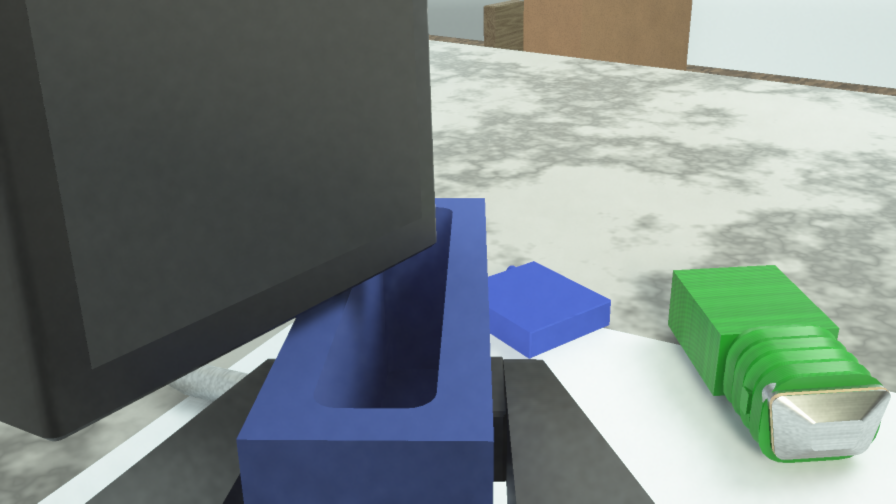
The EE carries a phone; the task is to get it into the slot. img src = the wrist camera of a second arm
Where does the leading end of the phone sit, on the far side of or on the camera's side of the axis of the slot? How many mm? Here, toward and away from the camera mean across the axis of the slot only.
Camera's side, 11.6 mm

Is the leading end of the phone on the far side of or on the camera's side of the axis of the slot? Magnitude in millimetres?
Camera's side, 11.6 mm

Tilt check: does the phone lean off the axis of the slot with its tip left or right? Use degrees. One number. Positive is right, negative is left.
1

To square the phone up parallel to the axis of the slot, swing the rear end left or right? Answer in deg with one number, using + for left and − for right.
-1

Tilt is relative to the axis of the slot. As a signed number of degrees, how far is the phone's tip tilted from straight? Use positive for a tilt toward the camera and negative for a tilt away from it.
+3°

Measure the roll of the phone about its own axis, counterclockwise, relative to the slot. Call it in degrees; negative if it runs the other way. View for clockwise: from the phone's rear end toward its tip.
-29

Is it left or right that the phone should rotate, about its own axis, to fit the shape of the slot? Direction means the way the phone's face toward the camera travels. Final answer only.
Right

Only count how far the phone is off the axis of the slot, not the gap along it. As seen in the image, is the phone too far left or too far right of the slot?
Too far left

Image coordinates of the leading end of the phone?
[269, 312]

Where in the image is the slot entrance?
[400, 279]

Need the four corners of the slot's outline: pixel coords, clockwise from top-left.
[381, 207], [453, 207], [435, 408], [308, 408]

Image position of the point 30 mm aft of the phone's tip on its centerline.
[239, 35]

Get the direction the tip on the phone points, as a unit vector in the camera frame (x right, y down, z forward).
[0.03, 0.95, 0.30]

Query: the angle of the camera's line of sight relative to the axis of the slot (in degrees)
68°

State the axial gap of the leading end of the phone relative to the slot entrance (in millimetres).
2.0 mm

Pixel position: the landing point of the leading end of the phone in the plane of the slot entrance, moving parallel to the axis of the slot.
[270, 328]

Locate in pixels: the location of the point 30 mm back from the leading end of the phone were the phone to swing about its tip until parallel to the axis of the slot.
[241, 36]
